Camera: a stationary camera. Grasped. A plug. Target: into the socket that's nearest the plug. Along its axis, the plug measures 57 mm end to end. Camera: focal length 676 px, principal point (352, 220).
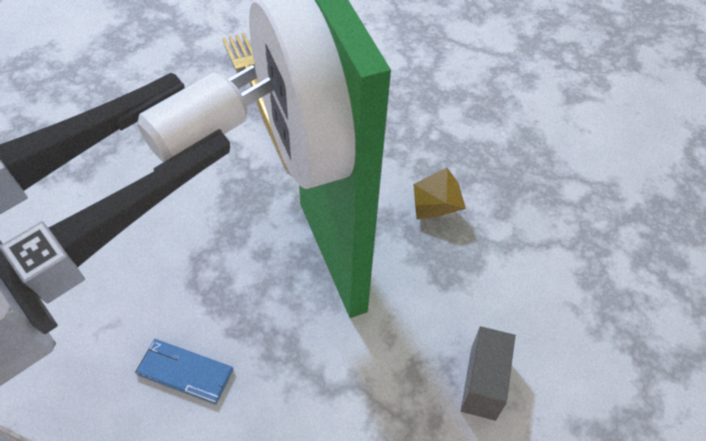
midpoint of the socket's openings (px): (276, 81)
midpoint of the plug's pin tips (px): (263, 77)
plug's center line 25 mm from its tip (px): (216, 105)
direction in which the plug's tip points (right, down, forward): [0.77, -0.55, 0.33]
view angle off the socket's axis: 79.6 degrees
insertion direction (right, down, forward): [0.93, -0.29, 0.23]
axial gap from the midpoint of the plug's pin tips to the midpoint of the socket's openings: 4 mm
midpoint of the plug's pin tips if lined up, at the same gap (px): (267, 84)
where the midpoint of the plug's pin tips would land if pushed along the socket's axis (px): (272, 75)
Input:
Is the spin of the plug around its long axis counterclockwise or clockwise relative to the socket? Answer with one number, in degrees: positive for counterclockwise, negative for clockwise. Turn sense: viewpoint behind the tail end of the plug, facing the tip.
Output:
8.2
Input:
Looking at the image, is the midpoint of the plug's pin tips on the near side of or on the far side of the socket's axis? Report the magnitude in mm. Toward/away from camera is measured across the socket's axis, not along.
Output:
Hard to tell from this view: somewhere between 2 mm to the near side and 9 mm to the far side. I'd look again from closer, or from another side.
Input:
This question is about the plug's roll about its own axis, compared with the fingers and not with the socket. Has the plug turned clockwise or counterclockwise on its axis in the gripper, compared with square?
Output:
counterclockwise
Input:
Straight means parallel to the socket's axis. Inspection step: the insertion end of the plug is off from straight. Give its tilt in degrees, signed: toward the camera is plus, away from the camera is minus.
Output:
-10.9°
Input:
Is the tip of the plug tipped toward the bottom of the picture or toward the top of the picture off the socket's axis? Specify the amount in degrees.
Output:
15.0 degrees up
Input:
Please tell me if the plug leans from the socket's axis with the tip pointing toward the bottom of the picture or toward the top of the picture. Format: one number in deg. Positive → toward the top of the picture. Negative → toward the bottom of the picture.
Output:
15.0
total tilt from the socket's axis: 18.5 degrees
